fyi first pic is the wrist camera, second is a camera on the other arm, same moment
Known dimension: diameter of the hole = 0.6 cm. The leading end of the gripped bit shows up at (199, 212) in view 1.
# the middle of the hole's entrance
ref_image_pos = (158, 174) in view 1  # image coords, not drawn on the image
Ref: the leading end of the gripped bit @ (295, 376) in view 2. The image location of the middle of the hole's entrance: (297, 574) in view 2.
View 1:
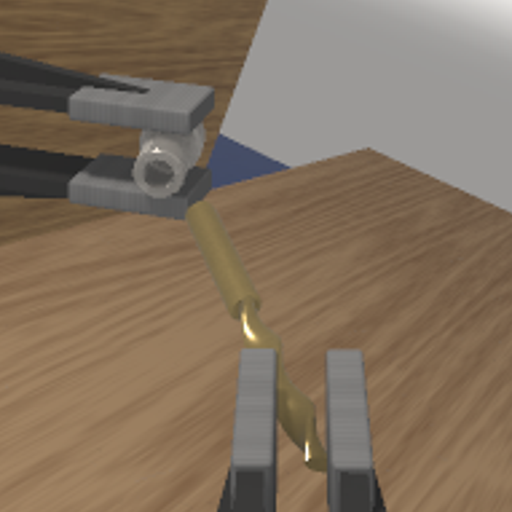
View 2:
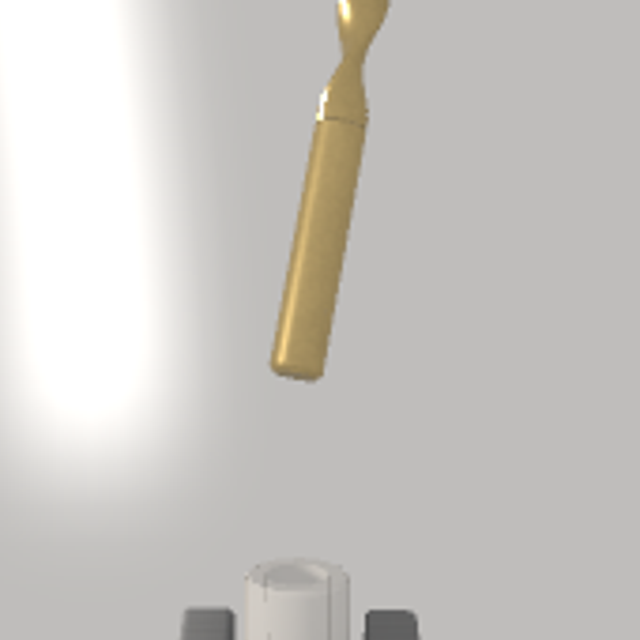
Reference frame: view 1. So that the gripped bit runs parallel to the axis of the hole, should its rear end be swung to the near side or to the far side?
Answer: near side
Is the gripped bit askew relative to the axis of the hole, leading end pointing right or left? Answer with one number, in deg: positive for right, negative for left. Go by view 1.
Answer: -25
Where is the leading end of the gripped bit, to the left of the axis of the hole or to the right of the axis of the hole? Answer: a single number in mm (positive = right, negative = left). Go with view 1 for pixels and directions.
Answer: 9.5
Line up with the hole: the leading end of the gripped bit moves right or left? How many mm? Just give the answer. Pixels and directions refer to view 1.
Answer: 9.5 mm left
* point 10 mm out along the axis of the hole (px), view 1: (150, 194)
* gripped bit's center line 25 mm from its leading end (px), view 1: (242, 300)
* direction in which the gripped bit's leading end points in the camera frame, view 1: [-0.28, -0.42, 0.86]
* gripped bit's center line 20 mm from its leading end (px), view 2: (329, 188)
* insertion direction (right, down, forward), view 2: [0.01, 1.00, 0.06]
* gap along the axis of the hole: 16.9 mm
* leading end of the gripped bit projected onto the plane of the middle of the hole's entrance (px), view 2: (296, 540)
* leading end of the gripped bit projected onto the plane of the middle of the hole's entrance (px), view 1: (209, 177)
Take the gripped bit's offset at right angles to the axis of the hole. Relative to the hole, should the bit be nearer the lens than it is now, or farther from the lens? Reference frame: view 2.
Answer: Nearer
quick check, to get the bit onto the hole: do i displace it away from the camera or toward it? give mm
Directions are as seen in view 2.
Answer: toward the camera, 9.9 mm
